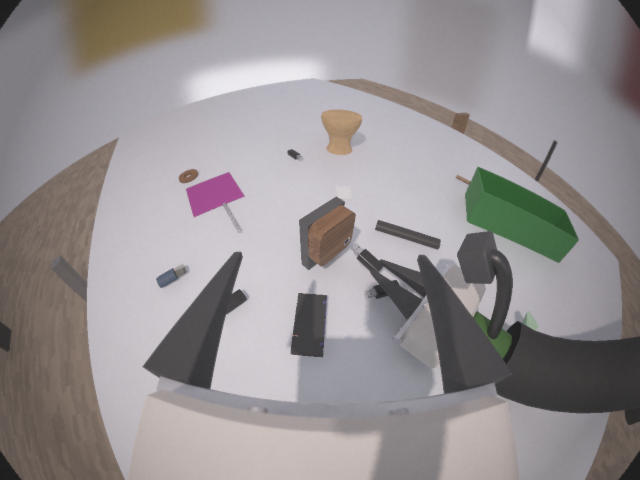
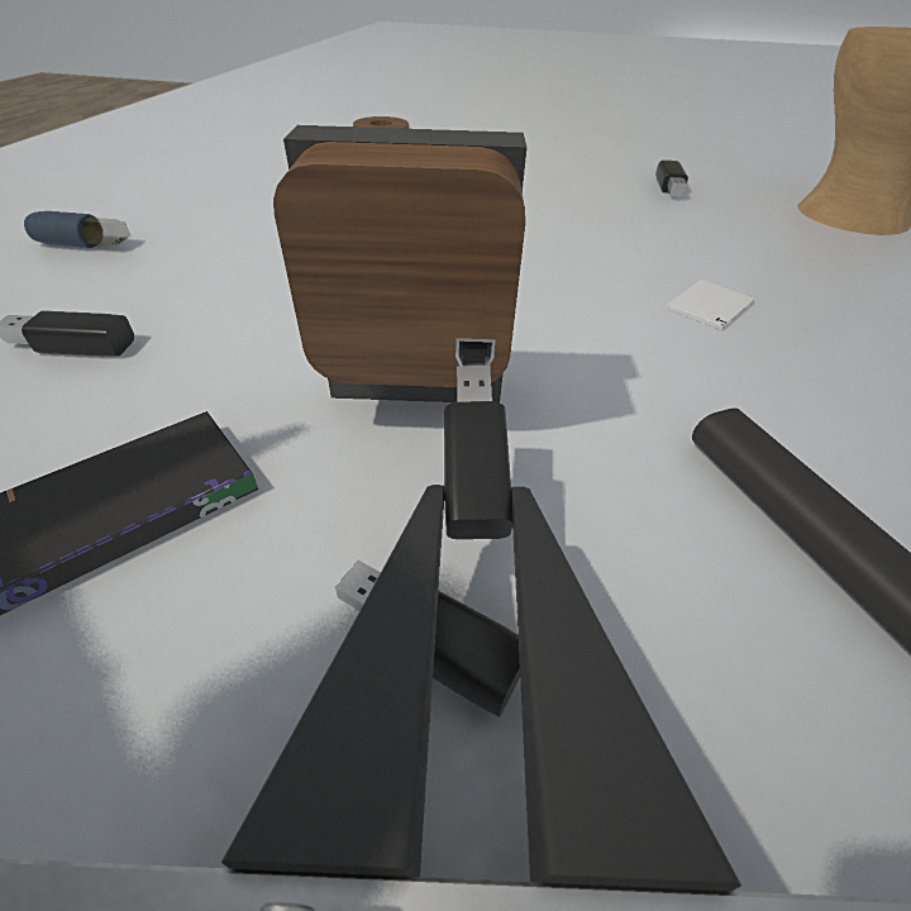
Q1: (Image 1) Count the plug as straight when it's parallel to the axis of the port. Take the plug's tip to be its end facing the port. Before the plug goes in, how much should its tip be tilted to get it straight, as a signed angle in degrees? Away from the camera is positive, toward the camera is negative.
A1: +13°
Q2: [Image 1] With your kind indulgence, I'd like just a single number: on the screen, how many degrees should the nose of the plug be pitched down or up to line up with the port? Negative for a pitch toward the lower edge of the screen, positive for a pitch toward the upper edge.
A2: -6°
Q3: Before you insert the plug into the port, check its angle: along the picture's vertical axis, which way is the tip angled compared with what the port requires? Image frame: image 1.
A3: Up
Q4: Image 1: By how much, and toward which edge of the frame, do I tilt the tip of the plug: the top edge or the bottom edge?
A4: 6° toward the bottom edge
